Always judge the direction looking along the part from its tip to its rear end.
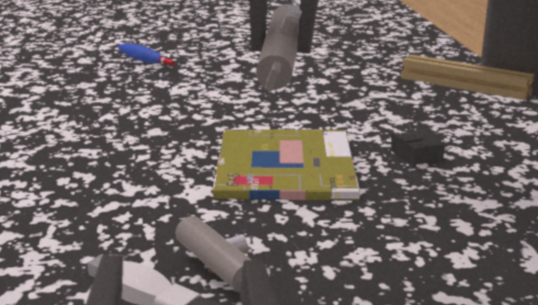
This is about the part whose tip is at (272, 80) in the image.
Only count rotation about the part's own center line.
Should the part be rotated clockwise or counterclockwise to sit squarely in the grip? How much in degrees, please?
20.7° counterclockwise
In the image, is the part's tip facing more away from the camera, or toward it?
Toward
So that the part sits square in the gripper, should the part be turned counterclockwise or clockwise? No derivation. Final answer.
Counterclockwise
